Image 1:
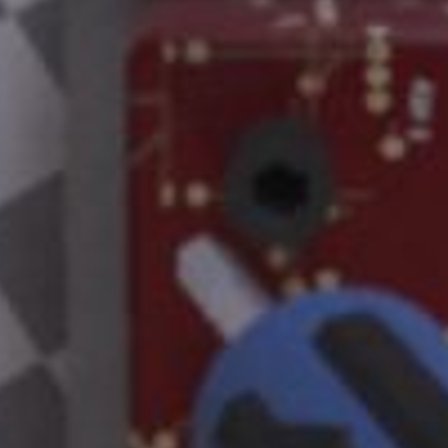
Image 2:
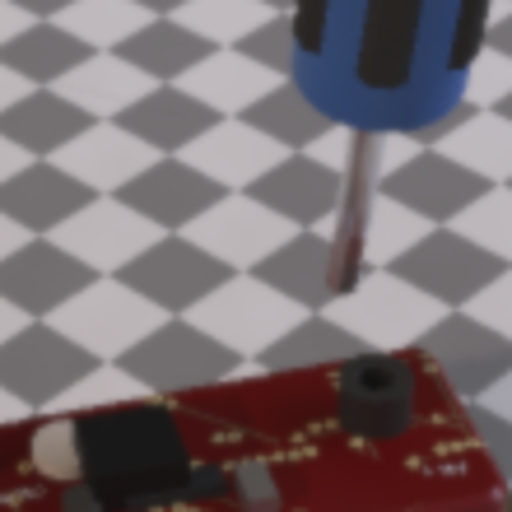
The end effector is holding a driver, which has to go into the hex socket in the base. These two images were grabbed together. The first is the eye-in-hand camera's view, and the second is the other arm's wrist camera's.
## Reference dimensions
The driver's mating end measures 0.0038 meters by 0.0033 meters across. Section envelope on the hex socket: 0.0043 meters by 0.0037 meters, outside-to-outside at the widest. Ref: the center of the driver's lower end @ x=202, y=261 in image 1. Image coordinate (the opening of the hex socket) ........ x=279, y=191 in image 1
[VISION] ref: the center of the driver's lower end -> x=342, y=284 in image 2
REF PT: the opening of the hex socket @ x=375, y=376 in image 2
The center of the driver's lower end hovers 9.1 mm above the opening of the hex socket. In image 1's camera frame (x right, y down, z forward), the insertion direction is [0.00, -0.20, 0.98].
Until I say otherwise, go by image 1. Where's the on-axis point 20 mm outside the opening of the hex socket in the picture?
x=284, y=279

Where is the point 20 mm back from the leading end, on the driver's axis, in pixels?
x=276, y=355

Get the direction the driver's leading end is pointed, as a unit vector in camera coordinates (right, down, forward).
[-0.24, -0.19, 0.95]

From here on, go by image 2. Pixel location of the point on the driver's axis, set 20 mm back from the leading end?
x=363, y=159

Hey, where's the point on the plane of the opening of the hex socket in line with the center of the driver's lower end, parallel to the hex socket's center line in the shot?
x=339, y=350

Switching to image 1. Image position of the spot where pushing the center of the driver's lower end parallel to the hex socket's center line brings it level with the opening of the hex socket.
x=203, y=222

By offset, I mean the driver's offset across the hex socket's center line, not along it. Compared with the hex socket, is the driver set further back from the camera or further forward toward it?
Further back

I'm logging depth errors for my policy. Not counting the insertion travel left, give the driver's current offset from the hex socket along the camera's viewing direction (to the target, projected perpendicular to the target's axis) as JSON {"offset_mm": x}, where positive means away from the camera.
{"offset_mm": 2.2}

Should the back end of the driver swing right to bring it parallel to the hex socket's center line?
no

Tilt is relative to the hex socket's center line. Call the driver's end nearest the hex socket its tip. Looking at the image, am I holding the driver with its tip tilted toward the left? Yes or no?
Yes
